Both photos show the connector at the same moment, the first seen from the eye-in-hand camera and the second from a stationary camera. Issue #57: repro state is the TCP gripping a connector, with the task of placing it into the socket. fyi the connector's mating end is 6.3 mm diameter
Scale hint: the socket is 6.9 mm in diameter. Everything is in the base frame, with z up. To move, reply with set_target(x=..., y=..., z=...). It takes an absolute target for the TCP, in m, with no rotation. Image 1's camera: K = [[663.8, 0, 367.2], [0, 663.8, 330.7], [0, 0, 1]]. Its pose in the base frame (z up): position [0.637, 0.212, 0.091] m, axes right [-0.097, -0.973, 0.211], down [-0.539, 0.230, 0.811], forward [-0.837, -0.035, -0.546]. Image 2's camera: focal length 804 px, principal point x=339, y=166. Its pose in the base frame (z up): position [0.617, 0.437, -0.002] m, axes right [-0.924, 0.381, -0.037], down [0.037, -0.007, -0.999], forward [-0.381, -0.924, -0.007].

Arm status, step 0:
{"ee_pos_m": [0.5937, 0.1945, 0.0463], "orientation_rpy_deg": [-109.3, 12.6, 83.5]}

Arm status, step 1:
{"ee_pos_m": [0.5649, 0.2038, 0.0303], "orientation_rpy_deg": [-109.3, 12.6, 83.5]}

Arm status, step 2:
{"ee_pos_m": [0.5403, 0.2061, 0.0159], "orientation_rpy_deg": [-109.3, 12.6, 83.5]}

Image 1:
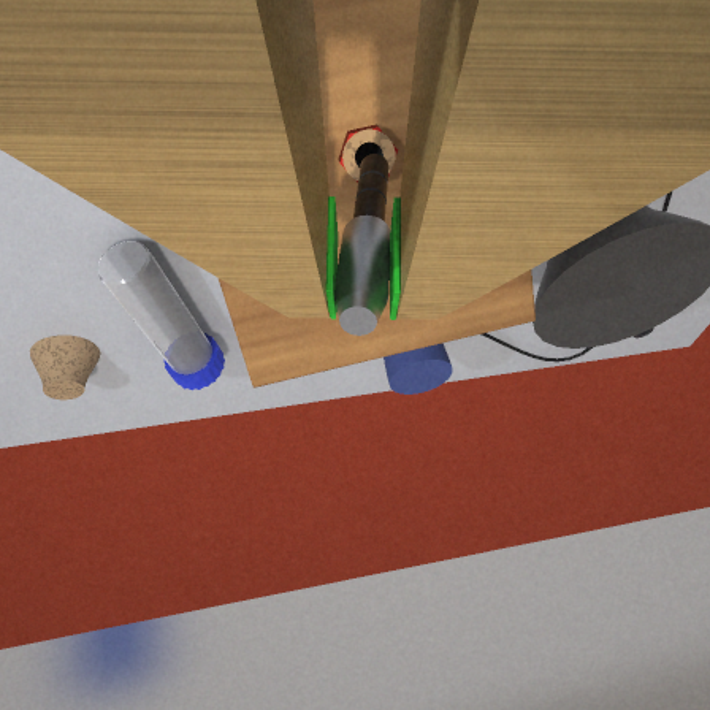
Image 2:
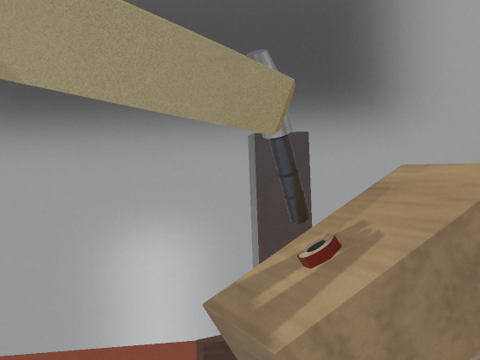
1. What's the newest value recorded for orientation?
[-109.3, 12.6, 83.5]

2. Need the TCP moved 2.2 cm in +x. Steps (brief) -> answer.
Now at [0.5403, 0.2061, 0.0159]
Move by [0.0220, 0.0000, 0.0000]
x: 0.5403 + 0.0220 = 0.5623
y: 0.2061 + 0.0000 = 0.2061
z: 0.0159 + 0.0000 = 0.0159
Answer: set_target(x=0.5623, y=0.2061, z=0.0159)

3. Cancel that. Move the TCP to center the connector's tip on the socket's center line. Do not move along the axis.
set_target(x=0.5403, y=0.2061, z=0.0159)
